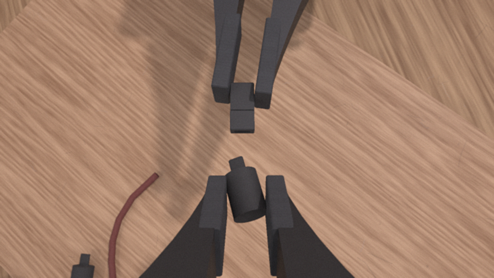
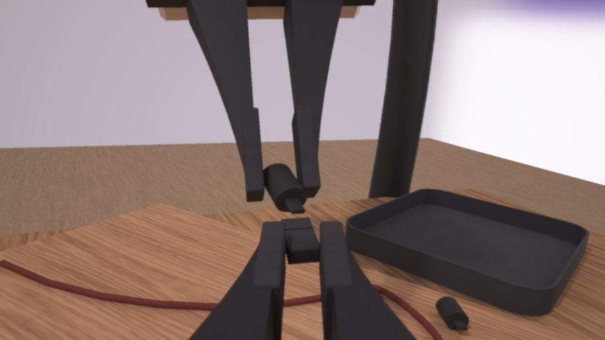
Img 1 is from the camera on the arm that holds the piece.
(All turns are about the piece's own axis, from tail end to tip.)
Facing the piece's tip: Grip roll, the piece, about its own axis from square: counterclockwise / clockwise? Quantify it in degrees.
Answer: 14° clockwise
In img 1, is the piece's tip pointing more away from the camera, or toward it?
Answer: Away
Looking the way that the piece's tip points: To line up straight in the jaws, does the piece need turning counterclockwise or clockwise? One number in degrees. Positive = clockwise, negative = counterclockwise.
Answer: 14
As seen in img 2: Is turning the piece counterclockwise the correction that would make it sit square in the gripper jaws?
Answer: Yes
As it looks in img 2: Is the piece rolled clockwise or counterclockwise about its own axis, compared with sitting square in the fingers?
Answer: Clockwise
